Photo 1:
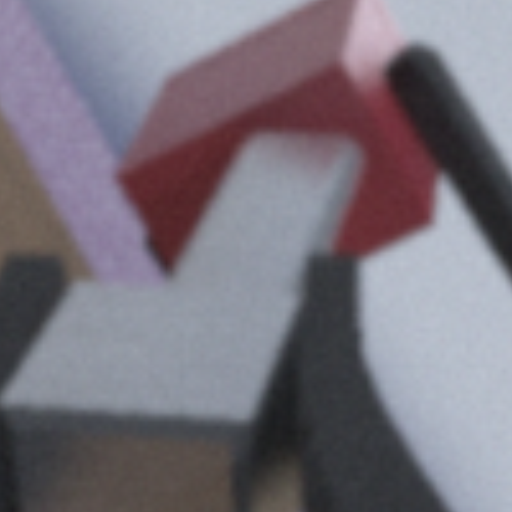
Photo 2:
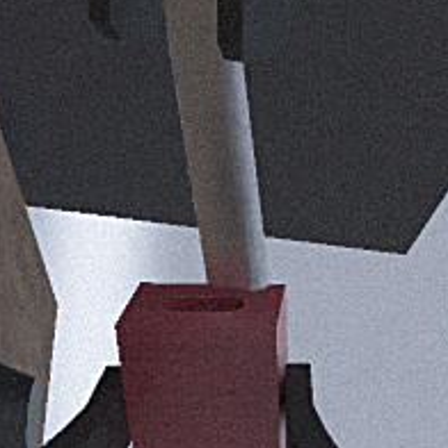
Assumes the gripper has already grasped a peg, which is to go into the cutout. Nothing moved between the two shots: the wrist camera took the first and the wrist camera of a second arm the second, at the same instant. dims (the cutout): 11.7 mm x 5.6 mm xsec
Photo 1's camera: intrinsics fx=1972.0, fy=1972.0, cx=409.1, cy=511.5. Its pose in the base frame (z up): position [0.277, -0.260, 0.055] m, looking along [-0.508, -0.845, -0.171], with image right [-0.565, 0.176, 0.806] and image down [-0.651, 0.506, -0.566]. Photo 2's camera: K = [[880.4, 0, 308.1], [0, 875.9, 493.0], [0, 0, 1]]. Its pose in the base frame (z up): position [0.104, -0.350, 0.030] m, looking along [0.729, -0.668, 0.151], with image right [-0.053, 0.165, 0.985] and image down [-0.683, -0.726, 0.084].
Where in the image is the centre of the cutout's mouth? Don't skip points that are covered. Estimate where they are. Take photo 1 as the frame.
(274, 201)
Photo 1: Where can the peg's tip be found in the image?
(302, 157)
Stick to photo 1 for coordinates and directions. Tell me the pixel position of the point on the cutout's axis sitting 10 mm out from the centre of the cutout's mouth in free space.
(260, 244)
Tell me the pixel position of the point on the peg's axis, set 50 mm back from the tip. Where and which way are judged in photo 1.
(165, 448)
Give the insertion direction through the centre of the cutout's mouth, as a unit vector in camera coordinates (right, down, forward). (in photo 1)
[0.05, -0.48, 0.87]
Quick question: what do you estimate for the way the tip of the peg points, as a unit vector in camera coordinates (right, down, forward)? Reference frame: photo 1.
[0.12, -0.51, 0.85]
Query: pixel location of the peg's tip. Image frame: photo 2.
(237, 283)
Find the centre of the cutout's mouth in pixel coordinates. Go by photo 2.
(204, 303)
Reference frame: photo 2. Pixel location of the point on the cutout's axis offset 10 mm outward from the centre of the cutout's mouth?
(198, 235)
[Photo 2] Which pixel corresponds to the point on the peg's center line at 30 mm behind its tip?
(205, 57)
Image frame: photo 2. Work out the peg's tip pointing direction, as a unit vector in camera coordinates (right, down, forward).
[0.09, 0.83, 0.55]
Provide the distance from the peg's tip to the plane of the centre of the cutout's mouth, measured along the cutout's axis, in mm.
2 mm
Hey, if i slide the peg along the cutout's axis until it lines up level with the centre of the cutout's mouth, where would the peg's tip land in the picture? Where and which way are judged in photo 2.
(238, 296)
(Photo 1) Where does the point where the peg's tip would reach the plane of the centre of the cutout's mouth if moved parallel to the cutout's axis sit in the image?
(305, 149)
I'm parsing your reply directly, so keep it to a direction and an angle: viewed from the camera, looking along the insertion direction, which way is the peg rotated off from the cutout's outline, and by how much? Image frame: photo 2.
clockwise 28°
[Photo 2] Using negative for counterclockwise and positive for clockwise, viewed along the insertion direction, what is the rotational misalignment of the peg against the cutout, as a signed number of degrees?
+28°
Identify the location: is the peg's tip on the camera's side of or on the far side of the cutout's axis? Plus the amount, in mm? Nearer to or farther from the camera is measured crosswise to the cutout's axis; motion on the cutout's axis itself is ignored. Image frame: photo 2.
Far side, 2 mm
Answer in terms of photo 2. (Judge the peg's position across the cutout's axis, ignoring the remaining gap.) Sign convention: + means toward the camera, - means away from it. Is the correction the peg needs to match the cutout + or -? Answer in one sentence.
The correction is +.
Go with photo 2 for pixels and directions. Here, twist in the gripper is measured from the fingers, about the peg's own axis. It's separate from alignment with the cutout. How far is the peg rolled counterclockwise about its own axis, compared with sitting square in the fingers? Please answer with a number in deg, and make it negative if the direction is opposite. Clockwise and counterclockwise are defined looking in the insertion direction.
0
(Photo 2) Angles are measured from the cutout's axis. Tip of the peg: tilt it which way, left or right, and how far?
5° to the left
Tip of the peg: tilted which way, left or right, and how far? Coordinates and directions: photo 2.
5° to the right
